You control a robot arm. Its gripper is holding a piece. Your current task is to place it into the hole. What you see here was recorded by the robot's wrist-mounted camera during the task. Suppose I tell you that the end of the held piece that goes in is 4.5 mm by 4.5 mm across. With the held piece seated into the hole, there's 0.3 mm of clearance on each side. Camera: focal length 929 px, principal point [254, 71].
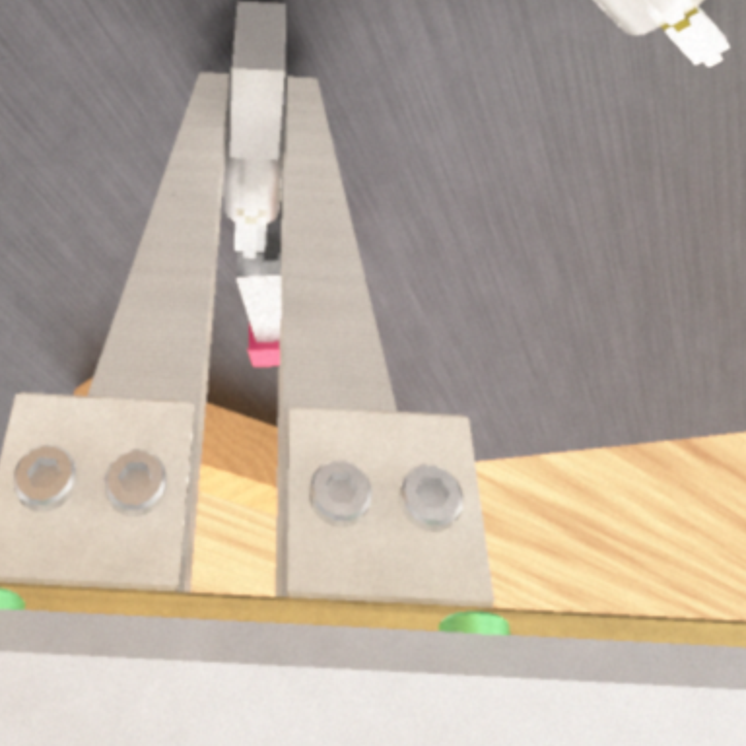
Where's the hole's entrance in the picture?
[270, 246]
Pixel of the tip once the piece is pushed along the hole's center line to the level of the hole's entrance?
[250, 248]
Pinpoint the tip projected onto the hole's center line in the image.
[270, 244]
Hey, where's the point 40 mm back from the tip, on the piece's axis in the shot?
[259, 52]
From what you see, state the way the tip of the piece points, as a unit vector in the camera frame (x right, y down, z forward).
[-0.03, 0.74, 0.67]
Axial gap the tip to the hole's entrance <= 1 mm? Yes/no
yes
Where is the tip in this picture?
[249, 246]
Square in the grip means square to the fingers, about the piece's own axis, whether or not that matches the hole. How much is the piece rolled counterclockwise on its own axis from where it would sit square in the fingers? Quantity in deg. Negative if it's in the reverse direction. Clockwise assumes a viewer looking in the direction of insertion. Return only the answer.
0
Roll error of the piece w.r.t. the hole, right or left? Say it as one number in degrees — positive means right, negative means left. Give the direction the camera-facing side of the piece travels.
0
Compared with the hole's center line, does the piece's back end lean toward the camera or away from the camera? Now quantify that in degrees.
away, 1°
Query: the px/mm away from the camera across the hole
5.4
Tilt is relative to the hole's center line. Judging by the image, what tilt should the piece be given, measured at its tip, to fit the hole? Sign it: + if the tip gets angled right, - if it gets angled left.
11°
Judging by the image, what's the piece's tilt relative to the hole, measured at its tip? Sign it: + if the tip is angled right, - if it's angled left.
-11°
